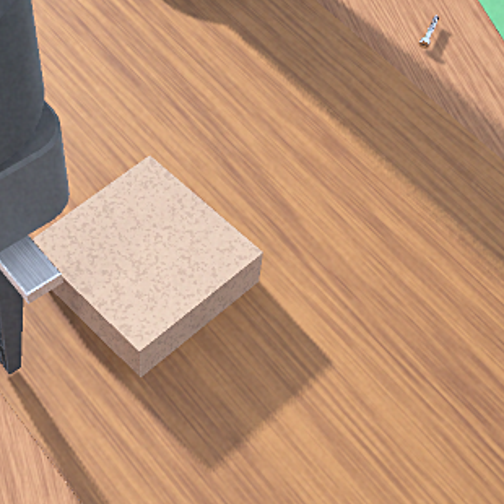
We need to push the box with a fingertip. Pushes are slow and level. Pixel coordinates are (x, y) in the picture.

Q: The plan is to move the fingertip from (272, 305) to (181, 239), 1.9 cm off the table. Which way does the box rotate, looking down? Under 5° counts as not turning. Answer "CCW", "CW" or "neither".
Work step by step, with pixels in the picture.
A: In the picture, it goes mostly left.
The center of mass is at (145, 262). Projected to the push's height, it's at (145, 253).
The push's line passes above the center of mass.
Pushing left, above the center of mass, turns it counterclockwise.
Answer: CCW
